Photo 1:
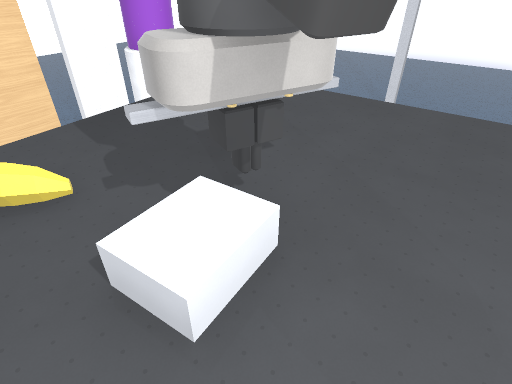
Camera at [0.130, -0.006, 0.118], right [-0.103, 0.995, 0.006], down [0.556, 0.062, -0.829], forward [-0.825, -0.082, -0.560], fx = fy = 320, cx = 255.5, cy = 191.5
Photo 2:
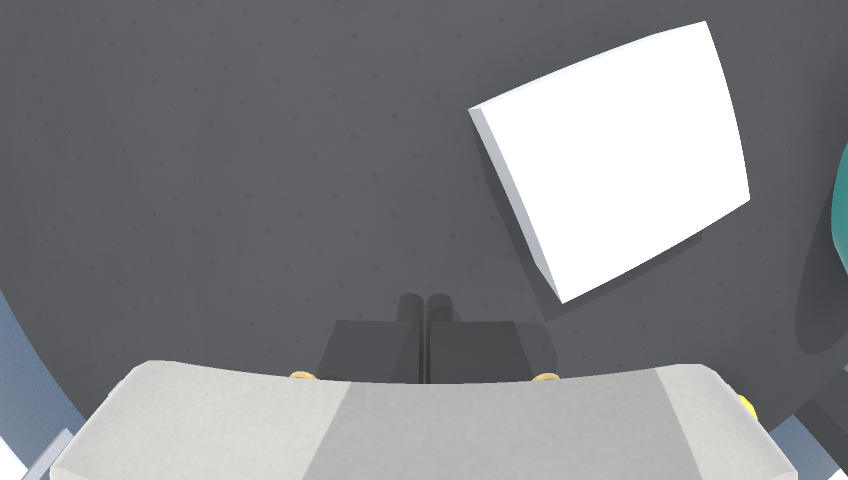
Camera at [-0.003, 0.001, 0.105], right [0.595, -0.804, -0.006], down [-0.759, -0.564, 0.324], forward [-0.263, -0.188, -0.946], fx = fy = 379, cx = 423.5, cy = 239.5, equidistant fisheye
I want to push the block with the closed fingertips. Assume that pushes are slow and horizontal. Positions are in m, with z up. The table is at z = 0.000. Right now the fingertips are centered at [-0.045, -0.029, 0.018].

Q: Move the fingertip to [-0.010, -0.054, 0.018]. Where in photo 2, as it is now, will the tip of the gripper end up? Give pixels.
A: [579, 270]

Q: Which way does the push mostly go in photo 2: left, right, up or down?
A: right

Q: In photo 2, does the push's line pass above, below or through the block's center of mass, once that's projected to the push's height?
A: Below it

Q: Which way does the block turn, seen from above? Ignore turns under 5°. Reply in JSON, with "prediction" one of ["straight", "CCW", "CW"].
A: {"prediction": "CCW"}
